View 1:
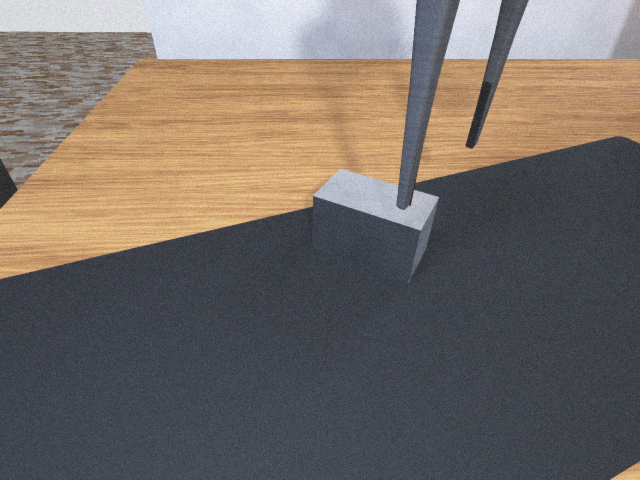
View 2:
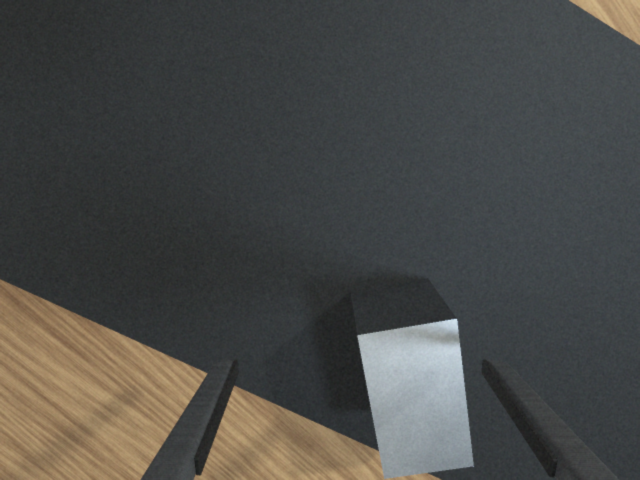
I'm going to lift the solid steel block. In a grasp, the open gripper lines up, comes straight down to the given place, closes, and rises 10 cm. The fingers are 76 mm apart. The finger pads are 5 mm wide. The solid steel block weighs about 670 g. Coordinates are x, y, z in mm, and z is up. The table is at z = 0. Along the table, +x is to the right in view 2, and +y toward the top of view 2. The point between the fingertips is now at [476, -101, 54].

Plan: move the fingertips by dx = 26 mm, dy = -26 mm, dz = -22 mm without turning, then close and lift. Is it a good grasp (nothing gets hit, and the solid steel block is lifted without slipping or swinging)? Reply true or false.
true

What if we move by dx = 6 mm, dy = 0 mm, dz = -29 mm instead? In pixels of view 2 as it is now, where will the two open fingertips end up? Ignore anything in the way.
[270, 323] and [468, 323]

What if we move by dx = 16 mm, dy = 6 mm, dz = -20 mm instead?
[294, 320] and [507, 319]
